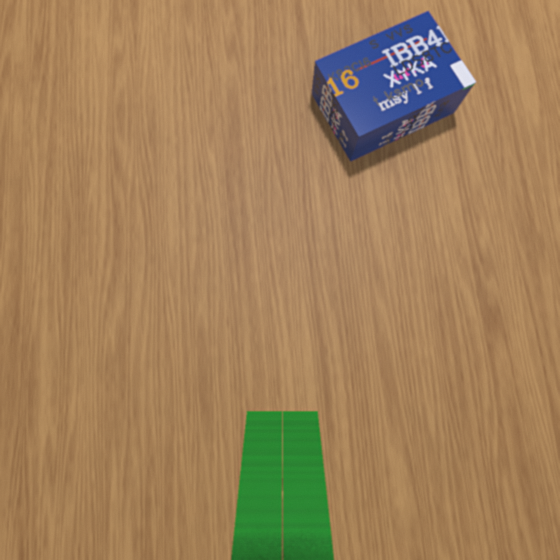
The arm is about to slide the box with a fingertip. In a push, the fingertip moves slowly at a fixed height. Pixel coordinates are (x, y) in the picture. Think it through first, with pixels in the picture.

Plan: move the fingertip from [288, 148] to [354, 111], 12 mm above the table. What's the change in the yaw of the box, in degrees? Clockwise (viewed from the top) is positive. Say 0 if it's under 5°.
Center of mass: [388, 88]
Looking along the push, its line passes 1 mm right of the center of mass.
That leaves almost no lever to turn it.
Answer: 0
